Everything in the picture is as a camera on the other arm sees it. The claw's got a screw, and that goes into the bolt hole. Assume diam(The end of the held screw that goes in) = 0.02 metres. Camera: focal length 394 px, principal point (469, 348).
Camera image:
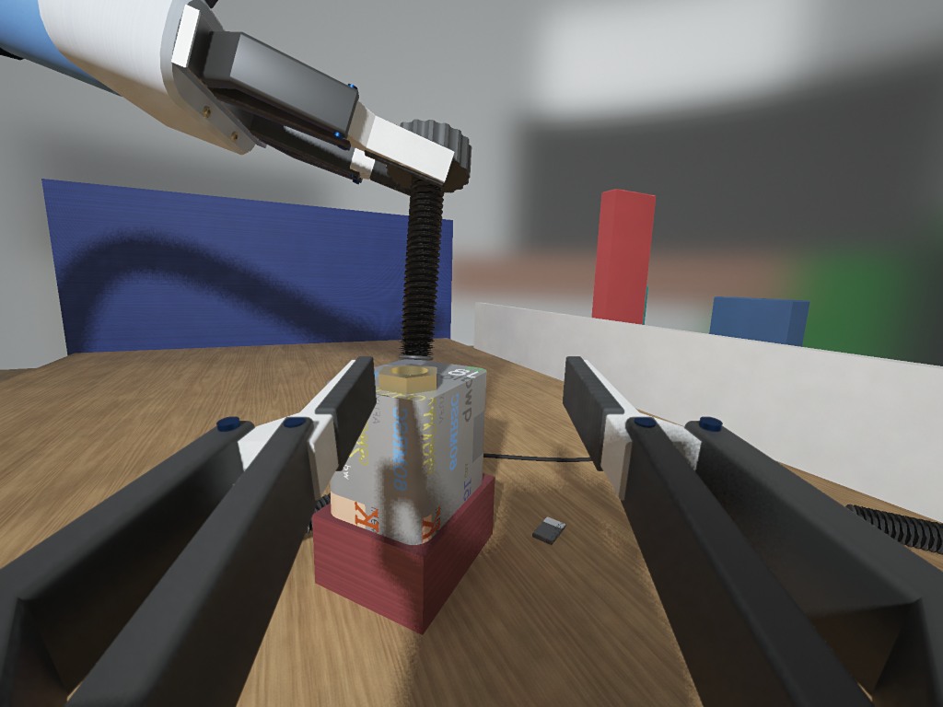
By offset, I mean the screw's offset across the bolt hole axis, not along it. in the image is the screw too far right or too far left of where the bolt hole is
too far right
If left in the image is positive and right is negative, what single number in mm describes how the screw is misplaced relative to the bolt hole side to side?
-3.7 mm
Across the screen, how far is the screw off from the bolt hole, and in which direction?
3.7 mm to the right
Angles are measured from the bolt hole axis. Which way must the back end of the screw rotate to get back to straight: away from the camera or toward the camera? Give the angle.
Toward the camera, 13°
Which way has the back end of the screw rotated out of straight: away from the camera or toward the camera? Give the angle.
Away from the camera, 13°
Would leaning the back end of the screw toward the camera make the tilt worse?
No
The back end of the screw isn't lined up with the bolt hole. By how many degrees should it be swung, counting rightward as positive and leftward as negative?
-4°
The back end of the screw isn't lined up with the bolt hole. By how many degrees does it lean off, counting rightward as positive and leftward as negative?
+4°
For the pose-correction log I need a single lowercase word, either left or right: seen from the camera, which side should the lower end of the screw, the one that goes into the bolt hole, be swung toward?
right
